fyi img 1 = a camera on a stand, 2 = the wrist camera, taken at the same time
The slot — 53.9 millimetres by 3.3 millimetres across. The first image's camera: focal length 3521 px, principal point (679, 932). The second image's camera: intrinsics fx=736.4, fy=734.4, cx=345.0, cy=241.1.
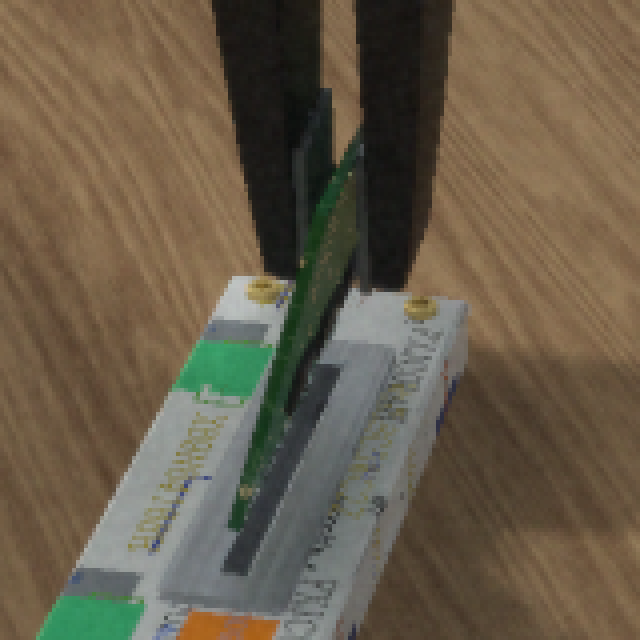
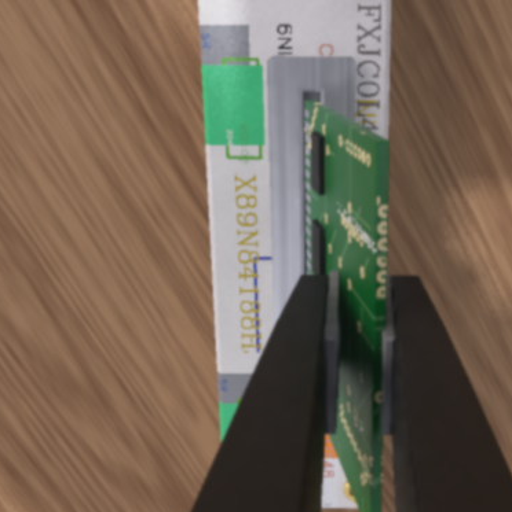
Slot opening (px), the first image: (284, 460)
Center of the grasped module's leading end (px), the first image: (283, 424)
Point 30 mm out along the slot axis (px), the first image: (280, 235)
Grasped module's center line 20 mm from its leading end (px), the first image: (323, 284)
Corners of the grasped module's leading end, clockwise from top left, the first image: (323, 326), (335, 331), (240, 531), (227, 526)
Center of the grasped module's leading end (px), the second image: (310, 250)
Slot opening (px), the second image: (312, 242)
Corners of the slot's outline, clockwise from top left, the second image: (301, 91), (320, 91), (322, 376), (305, 376)
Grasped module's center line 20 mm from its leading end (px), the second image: (336, 290)
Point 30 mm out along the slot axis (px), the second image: (299, 303)
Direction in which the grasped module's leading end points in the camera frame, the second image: [-0.24, -0.29, 0.93]
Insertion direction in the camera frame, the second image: [0.02, -0.29, 0.96]
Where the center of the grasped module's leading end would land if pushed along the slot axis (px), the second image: (312, 242)
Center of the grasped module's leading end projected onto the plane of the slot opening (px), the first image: (284, 460)
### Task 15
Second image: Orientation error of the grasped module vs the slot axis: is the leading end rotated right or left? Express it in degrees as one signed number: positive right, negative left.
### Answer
-15
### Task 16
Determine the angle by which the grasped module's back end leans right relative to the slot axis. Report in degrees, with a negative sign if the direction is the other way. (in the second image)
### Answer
15
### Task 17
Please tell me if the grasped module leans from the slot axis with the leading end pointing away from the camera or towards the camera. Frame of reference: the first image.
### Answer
Away
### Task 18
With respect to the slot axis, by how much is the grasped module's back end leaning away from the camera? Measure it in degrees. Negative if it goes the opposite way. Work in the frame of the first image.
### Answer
-4
